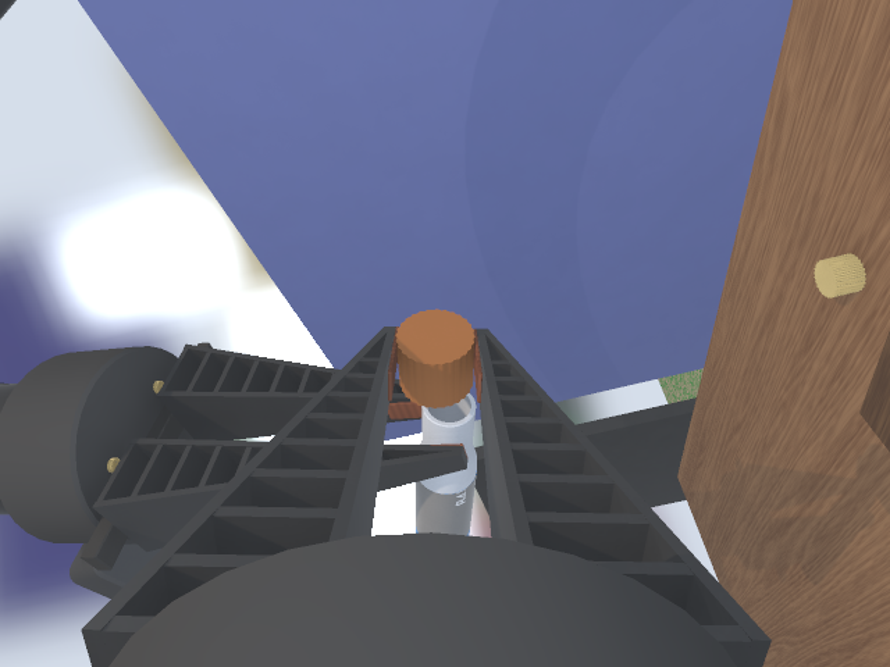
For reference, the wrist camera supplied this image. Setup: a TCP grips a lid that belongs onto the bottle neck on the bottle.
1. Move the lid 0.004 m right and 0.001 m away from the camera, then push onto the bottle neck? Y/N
No. Tilt the lid's rear end 2° right, pivoting on its leading end. Then make that move, and guide it straight on.
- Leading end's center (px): [436, 379]
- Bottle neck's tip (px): [449, 404]
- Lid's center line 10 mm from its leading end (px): [435, 356]
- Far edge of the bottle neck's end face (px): [449, 384]
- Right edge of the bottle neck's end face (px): [476, 405]
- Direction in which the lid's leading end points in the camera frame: [0.01, 0.71, 0.70]
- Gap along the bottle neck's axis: 0.013 m
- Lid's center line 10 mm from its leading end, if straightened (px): [437, 355]
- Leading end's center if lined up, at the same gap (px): [450, 377]
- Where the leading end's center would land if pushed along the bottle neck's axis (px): [435, 407]
